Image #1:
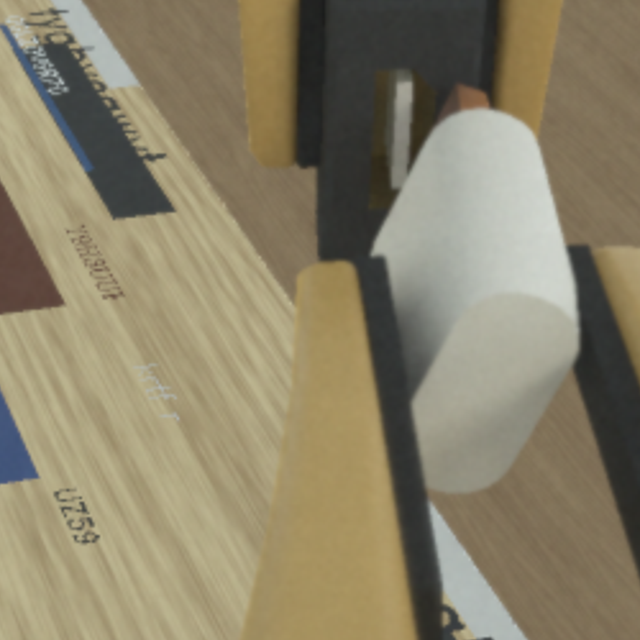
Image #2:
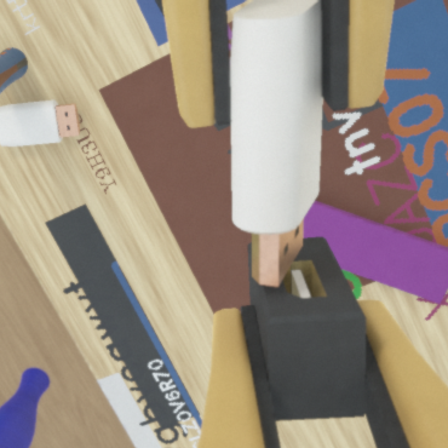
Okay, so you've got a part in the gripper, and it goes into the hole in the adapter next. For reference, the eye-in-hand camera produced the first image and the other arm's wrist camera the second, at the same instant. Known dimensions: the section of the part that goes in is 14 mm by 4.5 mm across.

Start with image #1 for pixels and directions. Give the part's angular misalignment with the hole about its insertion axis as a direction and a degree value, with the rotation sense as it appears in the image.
clockwise 22 deg
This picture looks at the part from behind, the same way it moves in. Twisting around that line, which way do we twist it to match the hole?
Counterclockwise.
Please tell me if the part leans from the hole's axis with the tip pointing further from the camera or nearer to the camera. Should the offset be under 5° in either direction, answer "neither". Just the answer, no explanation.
Further
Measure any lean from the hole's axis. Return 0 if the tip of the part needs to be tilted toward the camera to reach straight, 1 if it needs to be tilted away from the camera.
0
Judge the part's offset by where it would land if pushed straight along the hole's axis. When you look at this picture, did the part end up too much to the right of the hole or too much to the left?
right
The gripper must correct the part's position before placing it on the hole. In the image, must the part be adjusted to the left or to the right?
To the left
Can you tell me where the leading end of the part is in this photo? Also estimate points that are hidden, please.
[445, 157]
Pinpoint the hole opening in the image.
[402, 141]
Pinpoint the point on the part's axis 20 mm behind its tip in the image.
[463, 272]
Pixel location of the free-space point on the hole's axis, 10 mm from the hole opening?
[411, 204]
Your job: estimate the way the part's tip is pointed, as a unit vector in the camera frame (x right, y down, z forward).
[0.14, -0.50, 0.85]
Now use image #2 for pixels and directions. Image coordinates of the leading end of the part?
[276, 264]
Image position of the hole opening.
[300, 278]
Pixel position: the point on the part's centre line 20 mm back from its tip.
[277, 135]
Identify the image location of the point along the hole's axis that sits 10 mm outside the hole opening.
[299, 214]
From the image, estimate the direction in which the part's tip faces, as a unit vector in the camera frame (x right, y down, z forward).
[0.09, 0.87, 0.48]
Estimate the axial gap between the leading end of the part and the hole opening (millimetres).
2.4
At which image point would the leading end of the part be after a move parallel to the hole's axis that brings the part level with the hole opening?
[276, 279]
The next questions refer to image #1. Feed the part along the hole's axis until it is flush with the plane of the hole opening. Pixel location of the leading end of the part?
[442, 142]
